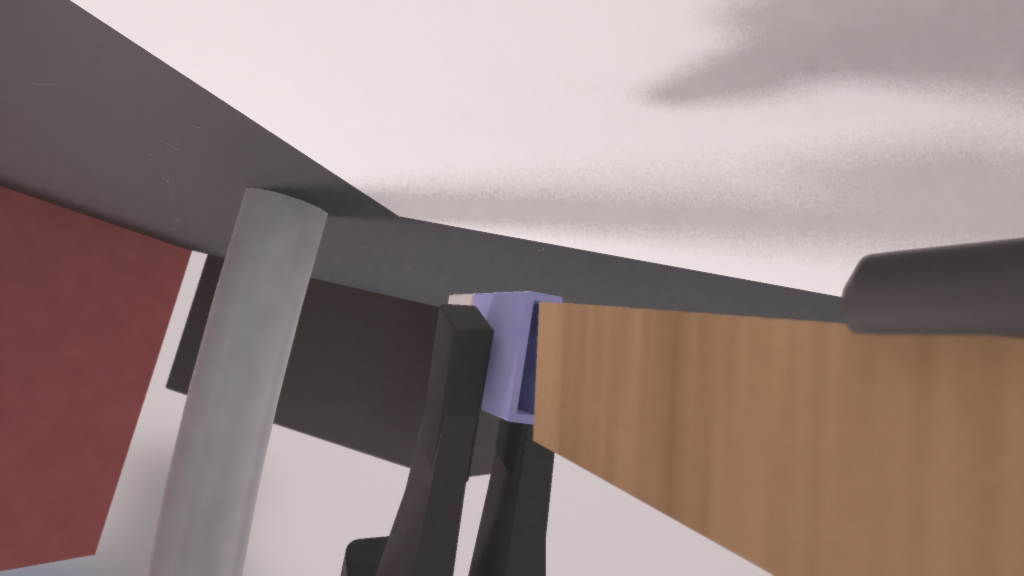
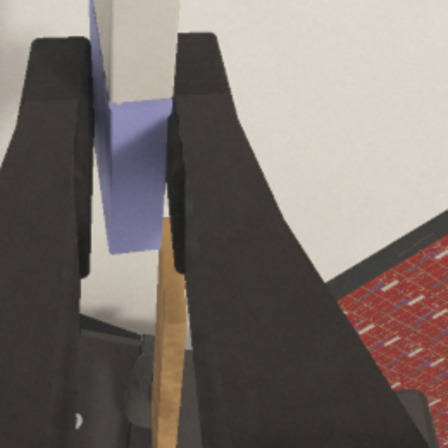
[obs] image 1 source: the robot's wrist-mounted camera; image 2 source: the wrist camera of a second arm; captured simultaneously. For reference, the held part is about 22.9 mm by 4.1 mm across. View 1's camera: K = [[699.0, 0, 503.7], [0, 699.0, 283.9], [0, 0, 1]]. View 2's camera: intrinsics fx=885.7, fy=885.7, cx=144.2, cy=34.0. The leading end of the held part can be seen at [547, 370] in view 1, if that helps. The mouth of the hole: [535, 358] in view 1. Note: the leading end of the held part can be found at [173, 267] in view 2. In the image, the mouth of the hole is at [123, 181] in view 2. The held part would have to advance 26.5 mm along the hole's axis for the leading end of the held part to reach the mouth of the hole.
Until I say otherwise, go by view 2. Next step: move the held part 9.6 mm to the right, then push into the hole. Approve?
Not yet. That move goes the wrong way. Twist the held part 8 degrees clockwise, as seen from its back end. Shift the held part 9.6 mm to the left. Then guide it straight in.
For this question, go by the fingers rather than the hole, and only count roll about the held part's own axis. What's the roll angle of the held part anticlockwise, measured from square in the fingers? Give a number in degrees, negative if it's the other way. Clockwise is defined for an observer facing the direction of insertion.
-9
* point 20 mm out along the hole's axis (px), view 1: [580, 365]
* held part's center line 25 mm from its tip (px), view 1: [622, 393]
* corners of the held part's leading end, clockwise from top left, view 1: [538, 301], [561, 302], [555, 439], [532, 440]
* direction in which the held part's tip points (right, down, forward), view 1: [-0.34, -0.01, 0.94]
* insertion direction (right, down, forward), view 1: [-0.36, 0.03, 0.93]
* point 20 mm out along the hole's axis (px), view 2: [122, 246]
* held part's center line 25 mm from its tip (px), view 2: [168, 334]
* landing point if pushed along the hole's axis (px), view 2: [181, 183]
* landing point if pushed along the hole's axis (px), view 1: [492, 359]
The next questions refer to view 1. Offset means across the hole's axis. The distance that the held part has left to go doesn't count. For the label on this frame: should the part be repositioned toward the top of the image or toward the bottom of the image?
Top
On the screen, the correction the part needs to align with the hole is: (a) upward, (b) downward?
(a) upward
